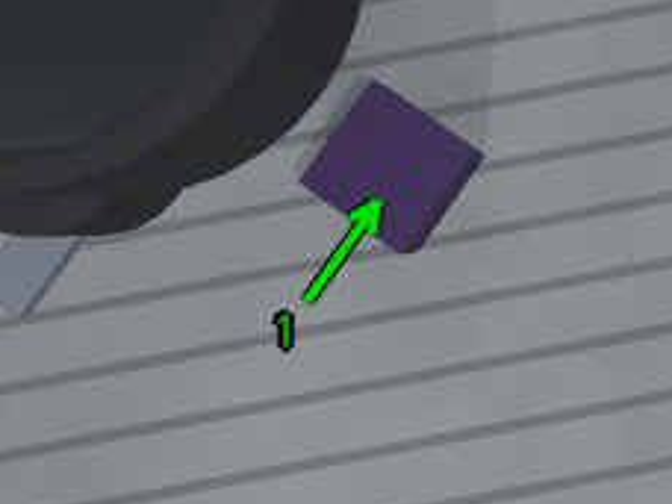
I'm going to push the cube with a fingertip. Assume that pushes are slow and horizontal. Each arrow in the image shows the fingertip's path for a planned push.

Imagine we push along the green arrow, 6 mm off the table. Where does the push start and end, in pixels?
From (308, 298) to (376, 204)

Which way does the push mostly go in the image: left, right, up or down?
up

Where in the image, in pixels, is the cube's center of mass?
(396, 168)

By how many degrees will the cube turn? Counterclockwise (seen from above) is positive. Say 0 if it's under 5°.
0
